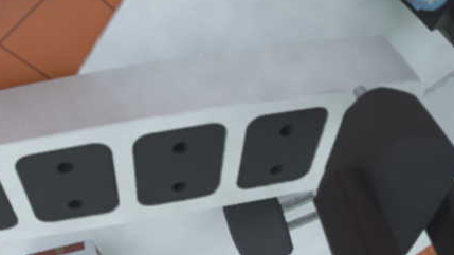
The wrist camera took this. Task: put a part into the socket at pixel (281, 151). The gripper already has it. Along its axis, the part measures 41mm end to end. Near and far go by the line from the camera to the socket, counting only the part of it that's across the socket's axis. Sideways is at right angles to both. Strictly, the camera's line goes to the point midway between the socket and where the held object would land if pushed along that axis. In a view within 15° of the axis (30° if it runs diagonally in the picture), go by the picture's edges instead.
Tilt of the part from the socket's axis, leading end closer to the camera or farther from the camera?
Farther

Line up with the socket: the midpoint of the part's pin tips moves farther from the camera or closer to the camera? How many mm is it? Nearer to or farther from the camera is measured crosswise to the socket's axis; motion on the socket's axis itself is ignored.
5.2 mm farther

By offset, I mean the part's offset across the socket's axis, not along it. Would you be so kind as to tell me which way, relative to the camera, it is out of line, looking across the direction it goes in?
Toward the camera

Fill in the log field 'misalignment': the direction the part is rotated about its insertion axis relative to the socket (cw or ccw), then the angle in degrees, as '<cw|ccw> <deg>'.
cw 10

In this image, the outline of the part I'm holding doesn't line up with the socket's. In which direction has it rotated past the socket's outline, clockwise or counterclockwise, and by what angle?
Clockwise, 10°.

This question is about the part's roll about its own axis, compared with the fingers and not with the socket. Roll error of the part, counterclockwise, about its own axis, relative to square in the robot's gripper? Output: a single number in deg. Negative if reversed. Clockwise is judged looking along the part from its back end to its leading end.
+3

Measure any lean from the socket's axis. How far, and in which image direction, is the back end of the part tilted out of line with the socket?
2° to the left

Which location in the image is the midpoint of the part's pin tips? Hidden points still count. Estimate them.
(348, 118)

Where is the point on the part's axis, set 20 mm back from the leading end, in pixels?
(372, 160)

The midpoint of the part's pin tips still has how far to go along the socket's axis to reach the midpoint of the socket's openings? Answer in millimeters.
6.0 mm

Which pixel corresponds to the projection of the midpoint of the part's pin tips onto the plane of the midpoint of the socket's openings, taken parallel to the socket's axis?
(340, 104)

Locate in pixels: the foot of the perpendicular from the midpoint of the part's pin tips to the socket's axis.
(288, 165)

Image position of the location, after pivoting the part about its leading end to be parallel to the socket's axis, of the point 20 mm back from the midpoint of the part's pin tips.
(379, 171)

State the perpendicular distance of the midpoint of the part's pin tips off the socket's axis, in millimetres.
24.9
